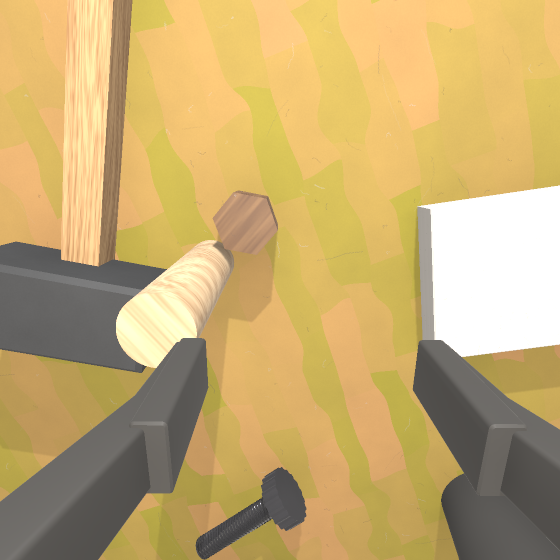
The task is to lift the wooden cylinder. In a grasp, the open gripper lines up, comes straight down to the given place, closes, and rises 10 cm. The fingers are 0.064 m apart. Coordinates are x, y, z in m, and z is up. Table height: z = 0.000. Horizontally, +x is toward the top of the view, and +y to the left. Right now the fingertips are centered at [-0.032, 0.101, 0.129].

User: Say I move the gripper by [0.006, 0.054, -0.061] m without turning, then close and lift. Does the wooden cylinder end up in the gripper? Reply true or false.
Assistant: true

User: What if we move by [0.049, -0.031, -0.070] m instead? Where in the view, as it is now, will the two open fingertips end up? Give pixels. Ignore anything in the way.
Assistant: [299, 191] and [439, 192]

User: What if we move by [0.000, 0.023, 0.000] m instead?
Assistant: [134, 364] and [341, 365]

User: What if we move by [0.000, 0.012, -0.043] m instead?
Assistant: [199, 313] and [350, 314]

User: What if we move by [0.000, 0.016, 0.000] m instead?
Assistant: [156, 364] and [363, 365]

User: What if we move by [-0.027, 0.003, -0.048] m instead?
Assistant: [225, 365] and [365, 366]

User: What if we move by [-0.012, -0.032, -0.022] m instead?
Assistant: [304, 364] and [474, 365]

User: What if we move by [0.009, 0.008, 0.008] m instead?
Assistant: [172, 351] and [401, 353]
